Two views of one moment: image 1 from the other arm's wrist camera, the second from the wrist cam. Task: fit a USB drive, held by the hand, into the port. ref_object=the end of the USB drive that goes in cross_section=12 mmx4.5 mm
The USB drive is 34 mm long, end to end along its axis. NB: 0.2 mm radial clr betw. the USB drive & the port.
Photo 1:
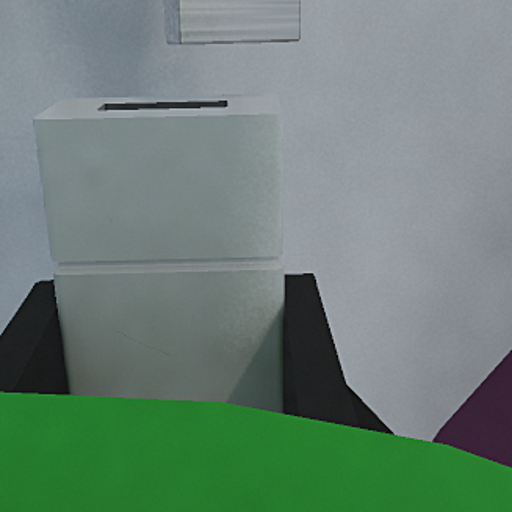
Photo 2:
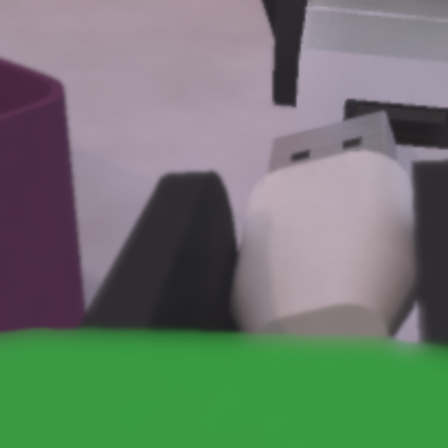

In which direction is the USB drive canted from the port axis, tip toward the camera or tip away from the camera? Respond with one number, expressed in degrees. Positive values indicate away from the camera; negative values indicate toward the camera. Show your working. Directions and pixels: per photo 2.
If it were straight, the USB drive would be seen about 24° from end-on
It's seen about 27° from end-on
Its tail end leans 27 - 24 = 3° away from the camera, so its tip points toward the camera
Answer: -3

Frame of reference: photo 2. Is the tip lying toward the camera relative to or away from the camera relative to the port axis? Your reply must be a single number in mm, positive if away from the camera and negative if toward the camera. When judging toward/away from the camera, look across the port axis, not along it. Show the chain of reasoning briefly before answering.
Photo 2: tip at [334, 142], port at [400, 124]
Photo 1: tip at [233, 43], port at [163, 105]
Let g be the gap along the axis, d the offset away from photo 2's camera, and s the offset to the right in photo 2
s ≈ -6.9 mm
In photo 2 it looks 1.4 mm out along the axis: 0.4 g + 0.91 d + 0.06 s = 1.4
In photo 1 it looks 5.3 mm out along the axis: 0.99 g + 0.12 d = 5.3
Solving: g = 5.4 mm, d = -0.4 mm
Answer: -0.4

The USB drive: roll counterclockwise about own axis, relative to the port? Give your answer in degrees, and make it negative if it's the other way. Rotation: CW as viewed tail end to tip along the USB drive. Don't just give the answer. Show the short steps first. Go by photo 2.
Across its tip, its midline runs from [279, 156] to [391, 128]
Matched to the port, that would run from [276, 137] to [392, 148]
So it's rolled about 21° counterclockwise
Answer: +21

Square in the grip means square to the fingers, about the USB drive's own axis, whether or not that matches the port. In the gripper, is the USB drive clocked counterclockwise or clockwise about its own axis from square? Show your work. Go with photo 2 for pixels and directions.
Across its tip, its midline runs from [279, 156] to [391, 128]
Square in the fingers, that would run from [276, 145] to [393, 140]
So it's rolled about 12° counterclockwise
Answer: Counterclockwise
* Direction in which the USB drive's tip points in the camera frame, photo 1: [0.02, 0.92, 0.39]
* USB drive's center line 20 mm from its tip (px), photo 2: [327, 245]
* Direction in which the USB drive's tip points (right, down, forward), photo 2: [-0.03, -0.55, 0.83]
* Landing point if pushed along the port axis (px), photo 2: [336, 121]
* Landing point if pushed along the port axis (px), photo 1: [235, 103]
